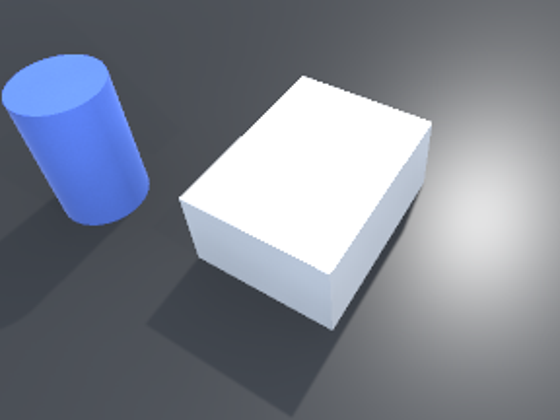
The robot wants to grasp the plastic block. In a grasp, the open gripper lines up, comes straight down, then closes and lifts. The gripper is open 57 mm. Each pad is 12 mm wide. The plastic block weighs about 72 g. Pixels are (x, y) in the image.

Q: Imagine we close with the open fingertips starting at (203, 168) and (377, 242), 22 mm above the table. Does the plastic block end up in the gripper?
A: Yes
